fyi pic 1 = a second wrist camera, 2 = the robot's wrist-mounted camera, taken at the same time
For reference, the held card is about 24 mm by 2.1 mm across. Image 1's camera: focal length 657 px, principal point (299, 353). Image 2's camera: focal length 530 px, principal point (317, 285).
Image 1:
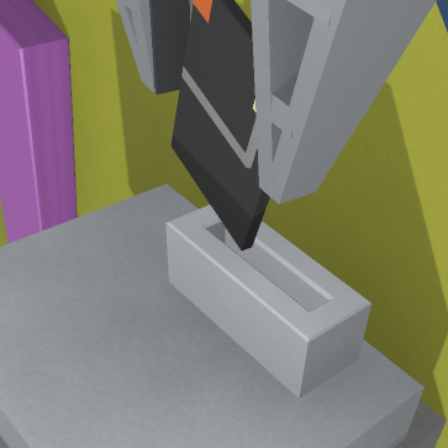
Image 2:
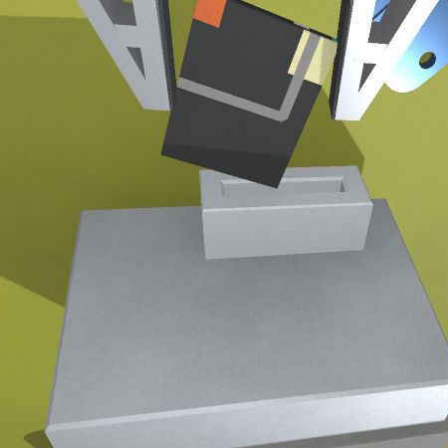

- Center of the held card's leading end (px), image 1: (210, 196)
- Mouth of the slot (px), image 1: (264, 259)
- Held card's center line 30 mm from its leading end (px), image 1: (248, 43)
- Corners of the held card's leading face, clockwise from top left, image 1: (170, 146), (181, 144), (251, 248), (241, 251)
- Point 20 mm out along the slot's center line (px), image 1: (273, 151)
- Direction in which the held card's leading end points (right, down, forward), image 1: [-0.28, 0.47, 0.84]
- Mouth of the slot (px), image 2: (285, 185)
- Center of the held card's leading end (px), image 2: (221, 170)
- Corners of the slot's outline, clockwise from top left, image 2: (223, 181), (342, 178), (346, 190), (224, 194)
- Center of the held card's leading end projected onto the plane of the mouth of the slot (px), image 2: (221, 190)
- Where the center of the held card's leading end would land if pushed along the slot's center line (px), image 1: (210, 221)
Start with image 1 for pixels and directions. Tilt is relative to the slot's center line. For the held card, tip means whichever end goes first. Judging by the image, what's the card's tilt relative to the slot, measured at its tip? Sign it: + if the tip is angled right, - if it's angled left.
-10°
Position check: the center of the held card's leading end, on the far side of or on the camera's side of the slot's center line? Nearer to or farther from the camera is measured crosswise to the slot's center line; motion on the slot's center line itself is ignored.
Far side
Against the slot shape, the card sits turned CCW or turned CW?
CW
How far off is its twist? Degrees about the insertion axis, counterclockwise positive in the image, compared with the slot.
-7
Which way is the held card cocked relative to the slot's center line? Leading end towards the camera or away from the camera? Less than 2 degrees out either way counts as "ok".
Away
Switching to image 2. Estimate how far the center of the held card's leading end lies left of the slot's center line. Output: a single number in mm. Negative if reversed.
+13
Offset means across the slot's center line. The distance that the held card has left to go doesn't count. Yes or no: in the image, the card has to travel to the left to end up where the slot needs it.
No
